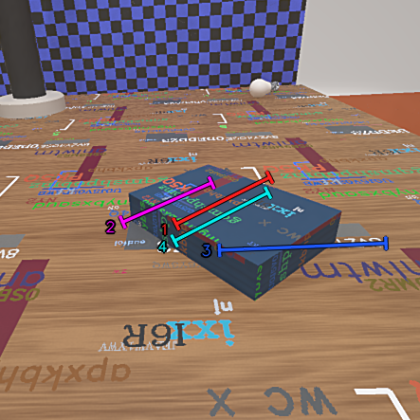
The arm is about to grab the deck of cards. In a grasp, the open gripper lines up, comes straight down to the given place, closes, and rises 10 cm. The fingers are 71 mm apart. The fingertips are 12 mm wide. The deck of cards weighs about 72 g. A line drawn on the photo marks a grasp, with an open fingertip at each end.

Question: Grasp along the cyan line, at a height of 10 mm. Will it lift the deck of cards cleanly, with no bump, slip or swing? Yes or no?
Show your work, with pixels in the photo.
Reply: Open fingertips: (174, 240) and (267, 192)
Way in: clear.
The fingers overlap it by 7 mm from their tips.
Width at the pads: 60 mm
Once gripped, the pads press on it head-on.
Weight: about 72 g
Center of mass: (225, 216), 0 mm horizontally from the middle of where it's gripped
The pads can hold that.
Answer: Yes
